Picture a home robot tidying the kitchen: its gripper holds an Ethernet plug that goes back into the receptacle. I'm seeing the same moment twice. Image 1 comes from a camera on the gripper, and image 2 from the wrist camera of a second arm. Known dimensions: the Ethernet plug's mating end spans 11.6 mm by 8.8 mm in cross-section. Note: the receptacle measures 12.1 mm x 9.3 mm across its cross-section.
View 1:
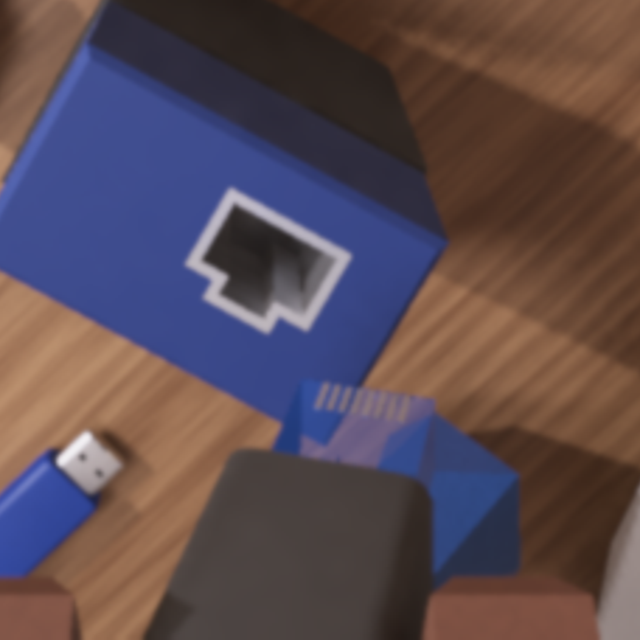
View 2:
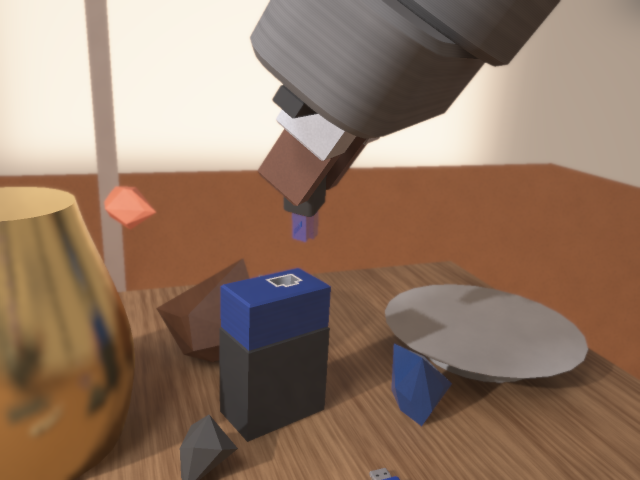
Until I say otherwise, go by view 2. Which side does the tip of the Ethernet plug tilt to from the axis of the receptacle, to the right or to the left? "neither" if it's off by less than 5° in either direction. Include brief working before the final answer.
Tip at [304, 233]
10 mm back along its center line: [304, 215]
If it were straight, that would be at [305, 212]
The difference has a component of 0.9 px to the left
At about 2.25 px/mm, that's 0.9 / 2.25 = 0.4 mm
Its tail end leans asin(0.4 / 10) = 2° that way, so its tip points to the right
Final answer: neither

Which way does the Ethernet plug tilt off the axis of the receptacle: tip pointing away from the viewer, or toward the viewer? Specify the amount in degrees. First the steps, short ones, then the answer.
Tip at [304, 233]
10 mm back along its center line: [304, 215]
If it were straight, that would be at [305, 212]
The difference has a component of 1.8 px toward the viewer
At about 0.63 px/mm, that's 1.8 / 0.63 = 2.9 mm
Its tail end leans asin(2.9 / 10) = 17° that way, so its tip points away from the viewer
Final answer: away, 17°

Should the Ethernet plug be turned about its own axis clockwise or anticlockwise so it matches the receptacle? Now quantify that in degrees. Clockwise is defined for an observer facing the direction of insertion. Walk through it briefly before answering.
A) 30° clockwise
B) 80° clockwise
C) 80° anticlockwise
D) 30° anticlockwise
Across its tip, its midline runs from [296, 231] to [313, 236]
Matched to the receptacle, that would run from [299, 229] to [310, 238]
So it's rolled about 30° anticlockwise
Final answer: A

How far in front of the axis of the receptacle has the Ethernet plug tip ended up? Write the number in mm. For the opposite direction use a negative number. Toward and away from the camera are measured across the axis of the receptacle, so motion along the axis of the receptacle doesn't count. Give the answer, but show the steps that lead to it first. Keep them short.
View 2: tip at [304, 233], receptacle at [284, 280]
View 1: tip at [368, 421], receptacle at [268, 259]
Let g be the gap along the axis, d the offset away from view 2's camera, and s the offset to the right in view 2
s ≈ 8.4 mm
In view 2 it looks 21.2 mm out along the axis: 0.92 g + 0.39 d - 0.01 s = 21.2
In view 1 it looks 8.1 mm across the axis (right is positive): 0.92 d + 0.4 s = 8.1
Solving: g = 21.0 mm, d = 5.2 mm
Final answer: -5.2
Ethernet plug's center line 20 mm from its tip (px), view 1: [313, 590]
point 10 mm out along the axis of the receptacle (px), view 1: [270, 304]
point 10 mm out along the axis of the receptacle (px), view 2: [285, 259]
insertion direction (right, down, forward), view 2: [-0.05, 0.94, 0.32]
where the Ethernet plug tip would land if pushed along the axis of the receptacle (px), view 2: [302, 276]
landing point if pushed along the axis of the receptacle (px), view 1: [350, 310]

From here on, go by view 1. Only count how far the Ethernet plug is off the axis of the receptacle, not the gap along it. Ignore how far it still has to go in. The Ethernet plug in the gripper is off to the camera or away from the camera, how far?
Away from the camera, 6.2 mm.
